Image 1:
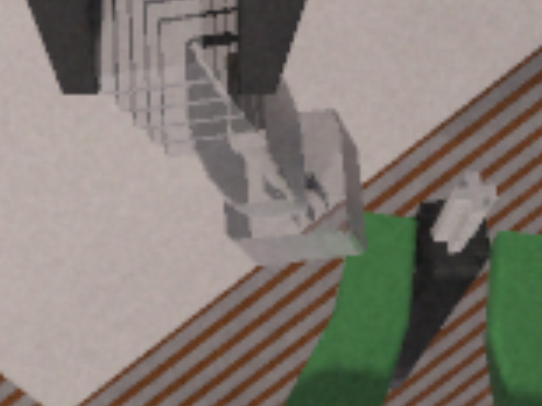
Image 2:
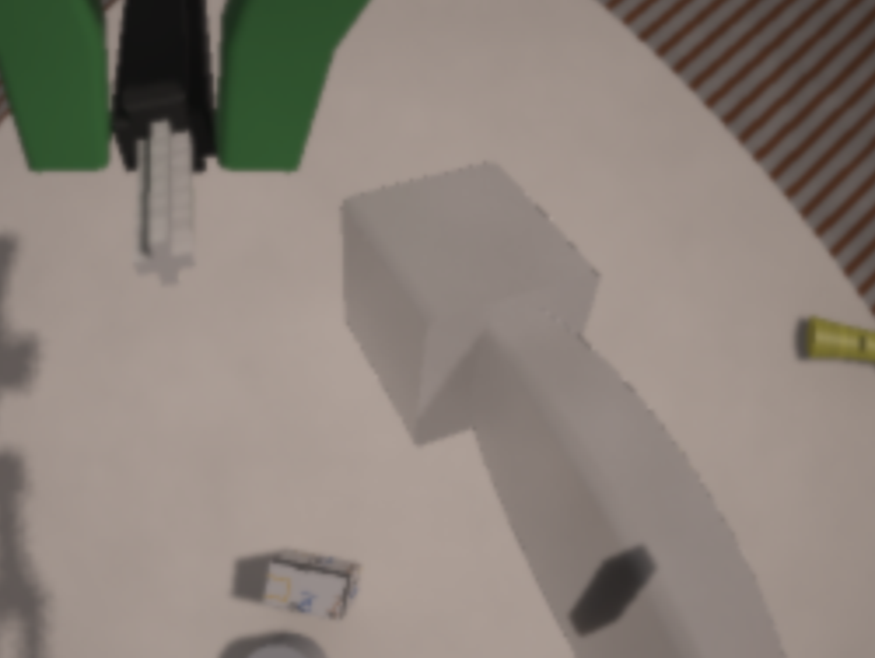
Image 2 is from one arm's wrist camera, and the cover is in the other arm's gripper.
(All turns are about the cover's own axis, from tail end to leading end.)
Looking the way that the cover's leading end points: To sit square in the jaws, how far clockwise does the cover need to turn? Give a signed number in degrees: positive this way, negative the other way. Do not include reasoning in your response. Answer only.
+3

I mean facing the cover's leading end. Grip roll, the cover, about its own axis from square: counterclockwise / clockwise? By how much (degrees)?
clockwise, 3°

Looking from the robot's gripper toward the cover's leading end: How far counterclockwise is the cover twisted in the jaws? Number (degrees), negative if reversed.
+3
